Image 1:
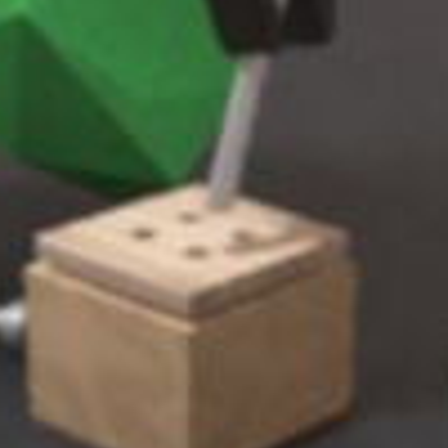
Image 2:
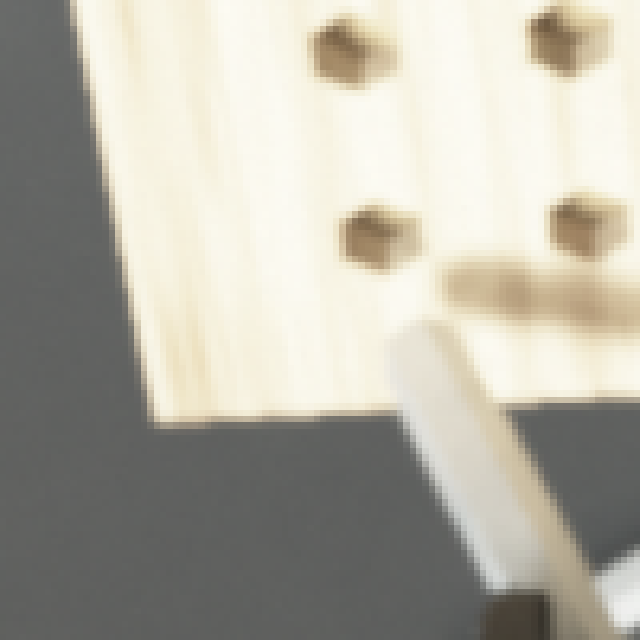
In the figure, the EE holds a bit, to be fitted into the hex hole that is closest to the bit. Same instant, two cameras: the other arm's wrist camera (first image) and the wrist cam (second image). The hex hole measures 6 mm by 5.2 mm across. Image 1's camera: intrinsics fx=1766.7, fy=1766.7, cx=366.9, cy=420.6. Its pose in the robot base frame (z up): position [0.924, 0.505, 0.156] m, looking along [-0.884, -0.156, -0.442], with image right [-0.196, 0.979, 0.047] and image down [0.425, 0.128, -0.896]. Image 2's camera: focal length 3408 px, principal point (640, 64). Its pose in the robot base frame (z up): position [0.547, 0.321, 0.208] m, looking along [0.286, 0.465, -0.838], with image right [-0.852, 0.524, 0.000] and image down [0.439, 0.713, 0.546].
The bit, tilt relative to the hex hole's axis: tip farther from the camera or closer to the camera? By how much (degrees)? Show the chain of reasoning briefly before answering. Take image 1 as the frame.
If it were straight, the bit would be seen about 70° from end-on
It's seen about 85° from end-on
Its rear end leans 85 - 70 = 15° farther from the camera, so its tip points closer to the camera
=> 15° closer
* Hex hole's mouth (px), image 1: (197, 252)
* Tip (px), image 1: (216, 213)
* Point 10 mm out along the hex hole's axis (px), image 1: (197, 201)
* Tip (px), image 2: (417, 346)
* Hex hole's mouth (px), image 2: (381, 240)
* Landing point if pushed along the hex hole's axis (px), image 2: (424, 270)
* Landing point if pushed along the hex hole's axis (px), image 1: (215, 252)
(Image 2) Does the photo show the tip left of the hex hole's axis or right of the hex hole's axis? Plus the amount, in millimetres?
2.8 mm right
